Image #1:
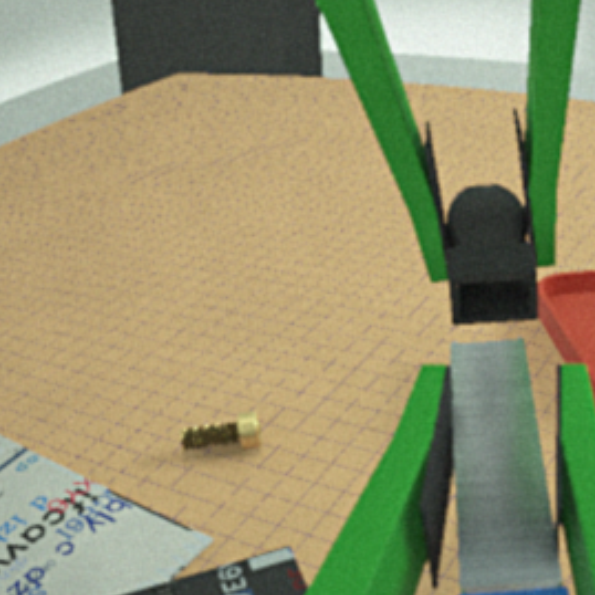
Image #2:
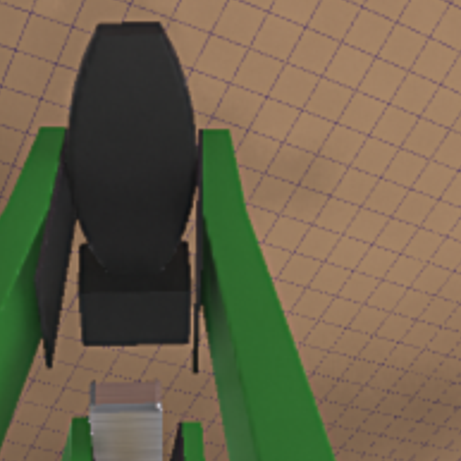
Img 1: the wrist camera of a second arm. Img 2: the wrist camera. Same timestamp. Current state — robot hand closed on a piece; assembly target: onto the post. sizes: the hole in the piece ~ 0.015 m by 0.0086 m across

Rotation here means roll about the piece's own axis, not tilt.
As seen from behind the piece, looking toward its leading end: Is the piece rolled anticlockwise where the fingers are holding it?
Yes
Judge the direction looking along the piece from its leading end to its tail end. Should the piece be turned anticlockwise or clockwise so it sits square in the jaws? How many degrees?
Anticlockwise, 5°
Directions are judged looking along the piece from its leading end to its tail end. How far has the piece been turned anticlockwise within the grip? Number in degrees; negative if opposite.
-5
